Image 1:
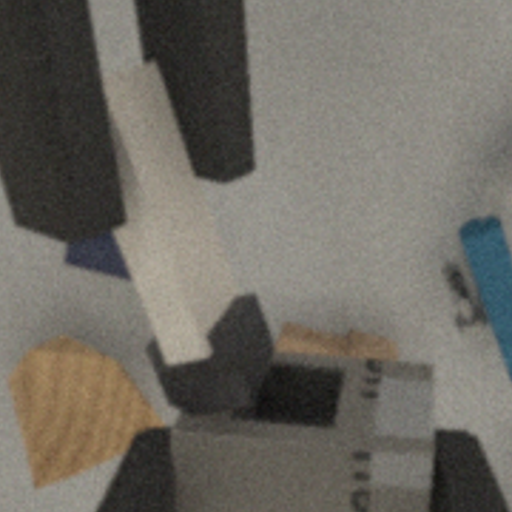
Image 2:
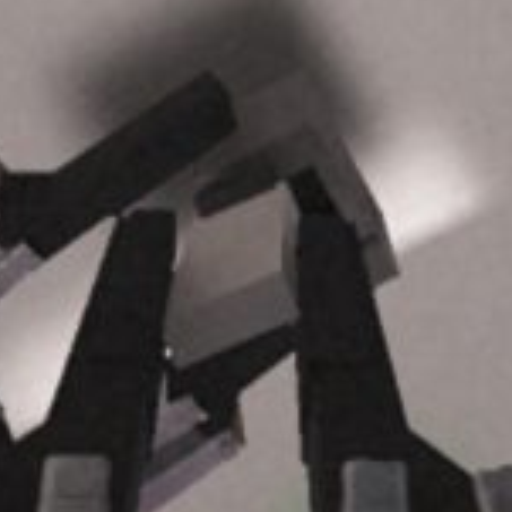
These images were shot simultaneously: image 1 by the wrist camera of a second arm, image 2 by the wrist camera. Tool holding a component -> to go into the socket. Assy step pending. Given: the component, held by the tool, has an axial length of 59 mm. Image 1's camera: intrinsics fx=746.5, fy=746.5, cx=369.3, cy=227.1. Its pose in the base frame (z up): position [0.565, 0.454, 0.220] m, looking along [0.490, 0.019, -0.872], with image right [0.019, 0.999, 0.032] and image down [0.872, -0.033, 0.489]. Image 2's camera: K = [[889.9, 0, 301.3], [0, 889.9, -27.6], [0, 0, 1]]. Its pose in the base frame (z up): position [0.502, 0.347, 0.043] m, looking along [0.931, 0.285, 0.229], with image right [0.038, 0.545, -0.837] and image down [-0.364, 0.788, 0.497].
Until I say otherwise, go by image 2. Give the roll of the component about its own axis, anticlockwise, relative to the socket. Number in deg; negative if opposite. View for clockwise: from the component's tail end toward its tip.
-4
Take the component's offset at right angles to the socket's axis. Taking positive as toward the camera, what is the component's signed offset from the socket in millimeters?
+7 mm
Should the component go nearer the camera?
No
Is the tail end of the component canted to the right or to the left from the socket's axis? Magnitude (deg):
3° left
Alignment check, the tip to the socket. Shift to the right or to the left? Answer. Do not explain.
Right
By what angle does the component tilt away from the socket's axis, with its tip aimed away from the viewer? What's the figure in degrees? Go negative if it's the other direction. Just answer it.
19
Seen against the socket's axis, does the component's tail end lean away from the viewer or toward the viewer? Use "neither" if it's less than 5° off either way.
Toward
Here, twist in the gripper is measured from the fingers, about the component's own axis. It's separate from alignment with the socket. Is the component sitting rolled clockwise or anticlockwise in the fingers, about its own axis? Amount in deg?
26° anticlockwise
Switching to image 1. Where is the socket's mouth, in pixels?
(291, 392)
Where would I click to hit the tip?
(231, 394)
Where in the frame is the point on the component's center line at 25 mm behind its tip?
(183, 268)
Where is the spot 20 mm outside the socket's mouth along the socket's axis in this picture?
(291, 298)
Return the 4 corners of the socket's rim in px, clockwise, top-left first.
(255, 362), (343, 369), (331, 426), (233, 417)
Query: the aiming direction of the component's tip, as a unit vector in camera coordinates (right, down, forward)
[0.28, 0.92, 0.28]
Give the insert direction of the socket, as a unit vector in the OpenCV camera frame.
[-0.04, 0.92, 0.40]
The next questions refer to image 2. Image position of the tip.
(250, 198)
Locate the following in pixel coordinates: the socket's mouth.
(293, 215)
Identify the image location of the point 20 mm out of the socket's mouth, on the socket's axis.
(300, 279)
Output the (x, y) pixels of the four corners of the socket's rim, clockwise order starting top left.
(237, 203), (311, 168), (347, 228), (275, 261)
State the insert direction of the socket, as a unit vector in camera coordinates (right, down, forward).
[-0.08, -0.36, 0.93]
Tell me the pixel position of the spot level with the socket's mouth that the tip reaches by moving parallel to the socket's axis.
(250, 191)
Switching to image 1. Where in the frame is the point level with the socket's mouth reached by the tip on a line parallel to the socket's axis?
(231, 404)
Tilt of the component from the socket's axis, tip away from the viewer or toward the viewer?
Toward
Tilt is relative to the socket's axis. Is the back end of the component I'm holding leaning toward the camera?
No.
